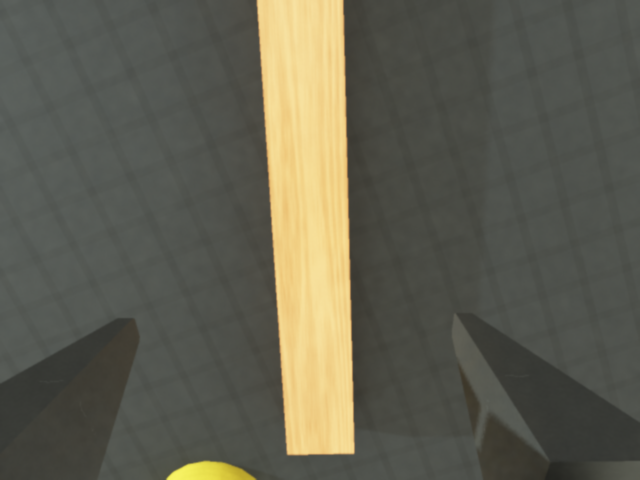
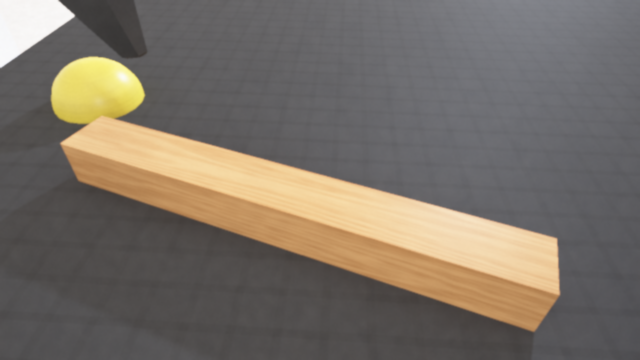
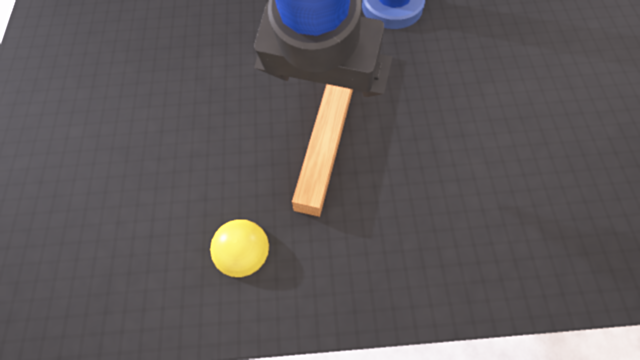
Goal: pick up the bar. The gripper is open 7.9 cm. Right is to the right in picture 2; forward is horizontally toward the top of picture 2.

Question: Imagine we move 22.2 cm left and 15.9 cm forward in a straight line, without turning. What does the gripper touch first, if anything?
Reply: Nothing
